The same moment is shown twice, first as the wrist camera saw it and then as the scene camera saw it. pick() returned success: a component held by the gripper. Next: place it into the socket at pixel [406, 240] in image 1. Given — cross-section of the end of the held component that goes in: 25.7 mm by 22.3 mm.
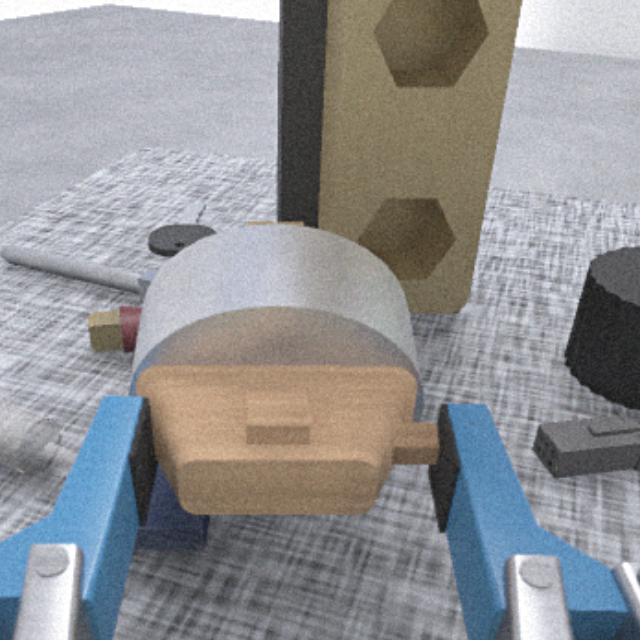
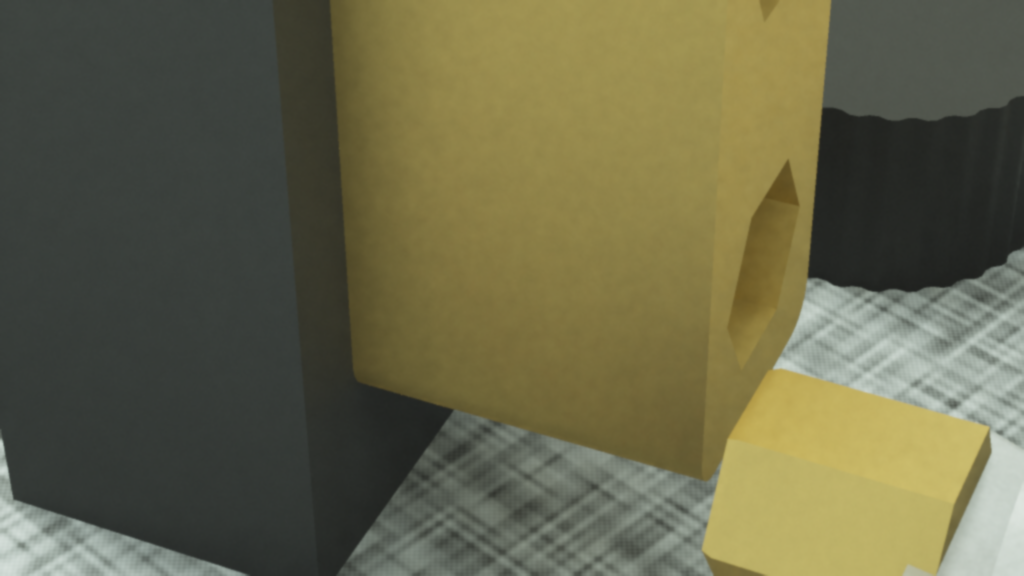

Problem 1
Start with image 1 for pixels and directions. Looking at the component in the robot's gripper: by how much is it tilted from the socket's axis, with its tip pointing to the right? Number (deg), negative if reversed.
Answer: 1

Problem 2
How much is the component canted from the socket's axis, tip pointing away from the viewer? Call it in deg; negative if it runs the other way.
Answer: 0

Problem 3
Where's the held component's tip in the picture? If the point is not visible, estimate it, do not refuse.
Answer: x=274, y=262

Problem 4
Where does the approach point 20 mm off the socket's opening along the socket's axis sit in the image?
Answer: x=420, y=273

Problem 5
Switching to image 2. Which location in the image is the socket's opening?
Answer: x=764, y=265

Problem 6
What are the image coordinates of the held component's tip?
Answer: x=742, y=478

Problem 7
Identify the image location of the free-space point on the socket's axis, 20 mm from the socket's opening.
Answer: x=926, y=306

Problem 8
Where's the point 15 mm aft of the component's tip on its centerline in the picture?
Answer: x=875, y=518

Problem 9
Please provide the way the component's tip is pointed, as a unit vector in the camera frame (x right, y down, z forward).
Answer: [-0.91, -0.26, 0.33]

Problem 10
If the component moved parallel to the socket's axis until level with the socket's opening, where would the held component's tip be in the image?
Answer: x=658, y=454

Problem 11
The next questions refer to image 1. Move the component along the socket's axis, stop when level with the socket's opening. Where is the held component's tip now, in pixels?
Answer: x=274, y=247

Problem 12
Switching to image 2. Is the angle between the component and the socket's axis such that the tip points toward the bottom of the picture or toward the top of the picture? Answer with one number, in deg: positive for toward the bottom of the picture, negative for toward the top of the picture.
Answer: -1

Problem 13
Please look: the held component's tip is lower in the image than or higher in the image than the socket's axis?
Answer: lower

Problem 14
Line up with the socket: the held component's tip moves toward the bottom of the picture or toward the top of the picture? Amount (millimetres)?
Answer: 24.1 mm up

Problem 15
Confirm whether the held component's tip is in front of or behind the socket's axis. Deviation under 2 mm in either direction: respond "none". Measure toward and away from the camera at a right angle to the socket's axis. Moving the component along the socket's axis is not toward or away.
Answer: in front
